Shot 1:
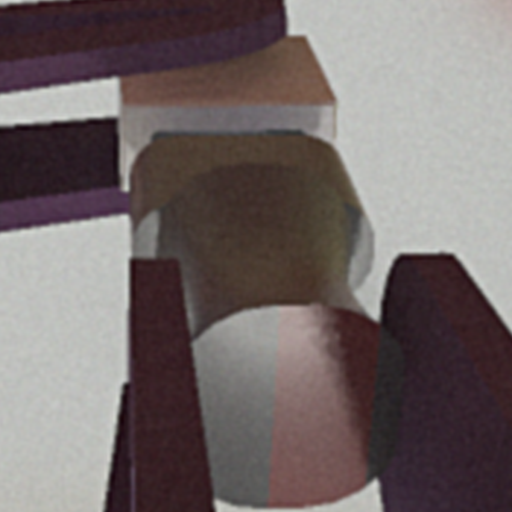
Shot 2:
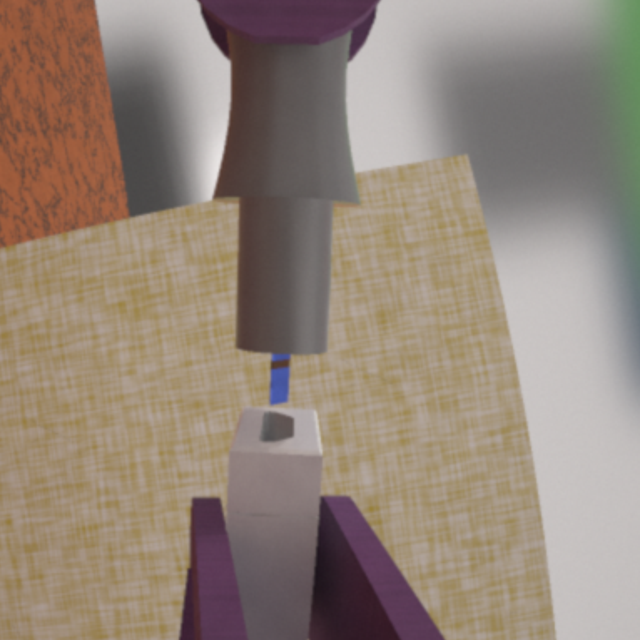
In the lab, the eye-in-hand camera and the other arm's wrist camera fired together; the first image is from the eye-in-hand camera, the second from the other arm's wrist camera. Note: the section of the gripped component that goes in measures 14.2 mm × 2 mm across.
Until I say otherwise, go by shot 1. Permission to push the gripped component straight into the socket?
Yes. It's lined up and straight, so push it straight in.
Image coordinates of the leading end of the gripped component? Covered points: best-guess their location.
(232, 161)
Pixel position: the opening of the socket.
(229, 147)
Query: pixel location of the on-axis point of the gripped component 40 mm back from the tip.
(279, 362)
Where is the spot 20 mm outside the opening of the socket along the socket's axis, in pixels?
(248, 229)
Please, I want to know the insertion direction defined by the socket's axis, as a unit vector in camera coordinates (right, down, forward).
[0.02, -0.31, 0.95]
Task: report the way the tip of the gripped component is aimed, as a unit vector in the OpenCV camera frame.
[0.02, -0.31, 0.95]
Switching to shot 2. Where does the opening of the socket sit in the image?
(278, 426)
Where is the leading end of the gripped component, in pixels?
(279, 394)
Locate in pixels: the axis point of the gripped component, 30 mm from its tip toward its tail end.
(288, 125)
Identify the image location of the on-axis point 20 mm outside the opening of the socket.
(285, 248)
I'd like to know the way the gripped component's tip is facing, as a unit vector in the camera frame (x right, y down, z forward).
[-0.02, 0.98, 0.20]
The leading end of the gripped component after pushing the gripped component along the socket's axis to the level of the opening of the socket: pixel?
(278, 426)
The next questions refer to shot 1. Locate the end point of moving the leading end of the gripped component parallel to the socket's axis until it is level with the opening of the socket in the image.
(229, 147)
